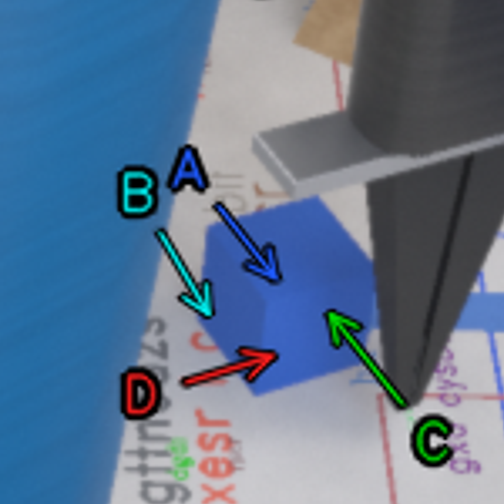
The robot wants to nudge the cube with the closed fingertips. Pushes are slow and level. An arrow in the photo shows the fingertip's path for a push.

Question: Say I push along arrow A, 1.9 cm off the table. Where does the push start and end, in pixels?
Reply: From (218, 206) to (275, 277)

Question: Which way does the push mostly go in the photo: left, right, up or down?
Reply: down

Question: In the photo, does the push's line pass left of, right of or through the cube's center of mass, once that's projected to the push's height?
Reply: Through it

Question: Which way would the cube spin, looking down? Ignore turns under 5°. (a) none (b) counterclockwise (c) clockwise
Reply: a
